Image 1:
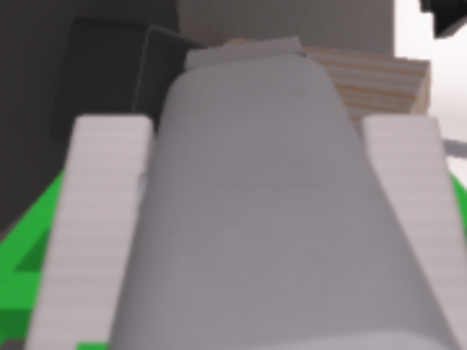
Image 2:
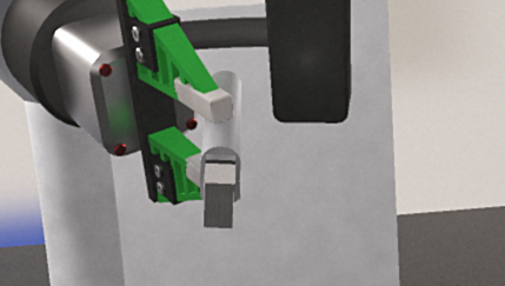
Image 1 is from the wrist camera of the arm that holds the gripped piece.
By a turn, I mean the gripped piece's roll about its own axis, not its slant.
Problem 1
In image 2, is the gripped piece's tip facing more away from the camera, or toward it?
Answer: Toward
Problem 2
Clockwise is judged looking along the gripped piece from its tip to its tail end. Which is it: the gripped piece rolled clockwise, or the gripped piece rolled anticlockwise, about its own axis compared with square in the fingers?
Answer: Clockwise
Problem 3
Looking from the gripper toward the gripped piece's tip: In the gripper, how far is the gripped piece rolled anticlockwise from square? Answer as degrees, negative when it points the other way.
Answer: 7
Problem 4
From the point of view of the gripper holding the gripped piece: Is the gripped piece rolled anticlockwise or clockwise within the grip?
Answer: Anticlockwise
